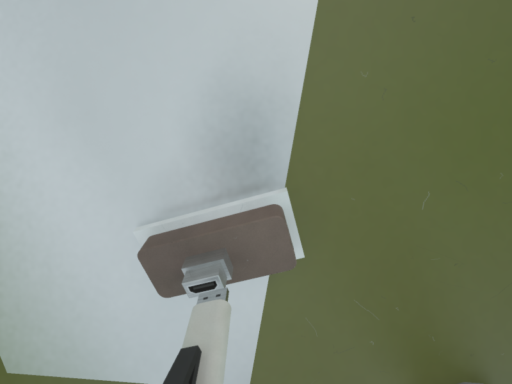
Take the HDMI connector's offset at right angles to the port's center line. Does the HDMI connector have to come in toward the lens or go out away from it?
out
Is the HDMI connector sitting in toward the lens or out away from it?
in
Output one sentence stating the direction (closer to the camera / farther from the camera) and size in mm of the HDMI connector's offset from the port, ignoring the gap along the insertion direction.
The HDMI connector is 4 mm closer to the camera.
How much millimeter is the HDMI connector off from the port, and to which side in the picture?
6 mm to the right
